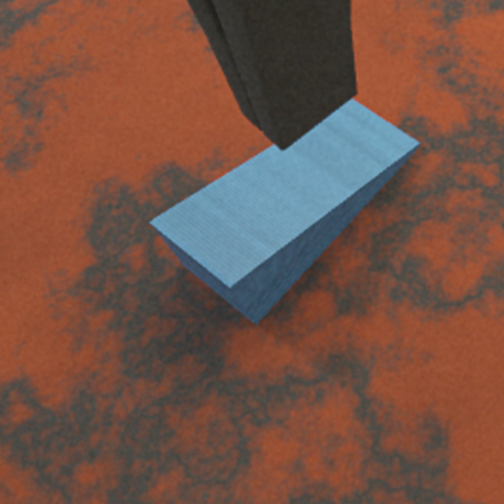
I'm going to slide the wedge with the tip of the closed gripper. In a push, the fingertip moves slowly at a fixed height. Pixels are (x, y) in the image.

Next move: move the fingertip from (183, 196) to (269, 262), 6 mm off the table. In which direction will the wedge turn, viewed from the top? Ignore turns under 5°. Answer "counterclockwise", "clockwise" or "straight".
counterclockwise

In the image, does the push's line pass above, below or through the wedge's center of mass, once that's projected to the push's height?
Below it

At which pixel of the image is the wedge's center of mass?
(276, 213)

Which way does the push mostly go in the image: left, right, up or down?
right
